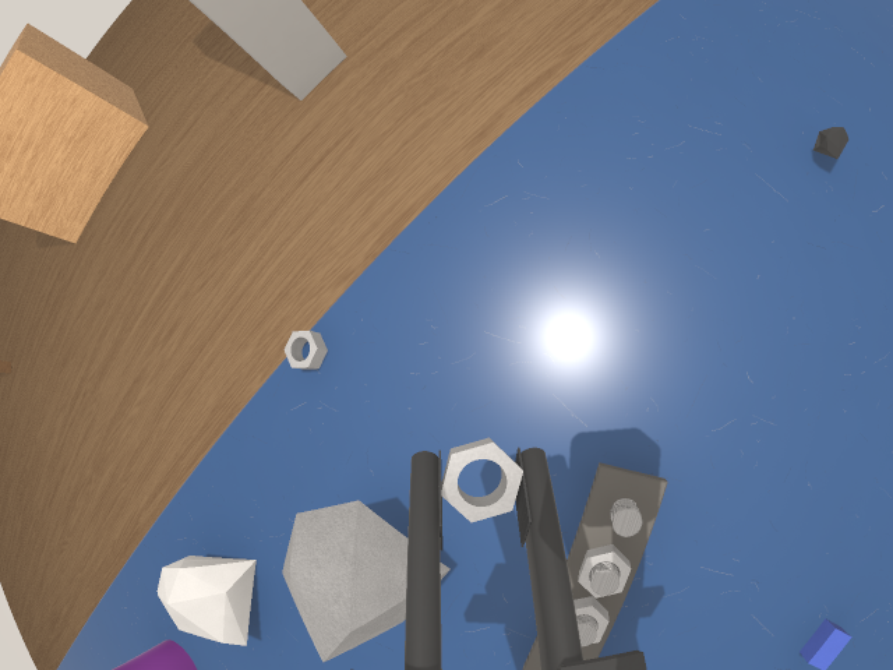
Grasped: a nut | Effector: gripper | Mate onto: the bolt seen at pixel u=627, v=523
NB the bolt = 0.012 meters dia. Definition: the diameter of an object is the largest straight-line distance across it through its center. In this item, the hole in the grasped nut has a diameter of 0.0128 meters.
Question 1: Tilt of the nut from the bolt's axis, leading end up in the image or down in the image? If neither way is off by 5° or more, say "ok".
ok
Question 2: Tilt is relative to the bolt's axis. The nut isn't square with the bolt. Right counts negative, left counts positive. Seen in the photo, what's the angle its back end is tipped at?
-18.7°
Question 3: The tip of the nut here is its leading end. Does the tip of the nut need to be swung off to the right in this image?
Yes.
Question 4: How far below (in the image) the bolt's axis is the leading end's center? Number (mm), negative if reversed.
-27.4
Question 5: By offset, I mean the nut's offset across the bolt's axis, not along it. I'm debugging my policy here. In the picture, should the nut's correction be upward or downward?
Downward
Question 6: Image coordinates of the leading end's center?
(478, 475)
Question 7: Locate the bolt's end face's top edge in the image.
(628, 508)
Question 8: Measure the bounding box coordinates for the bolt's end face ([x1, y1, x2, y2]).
[612, 508, 642, 537]
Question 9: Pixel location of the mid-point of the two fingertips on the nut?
(478, 464)
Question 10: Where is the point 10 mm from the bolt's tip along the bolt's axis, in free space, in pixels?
(629, 530)
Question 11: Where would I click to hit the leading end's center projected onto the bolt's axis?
(641, 569)
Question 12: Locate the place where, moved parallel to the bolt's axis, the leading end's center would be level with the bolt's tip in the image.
(508, 454)
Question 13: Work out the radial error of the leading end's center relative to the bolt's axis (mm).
53.9 mm
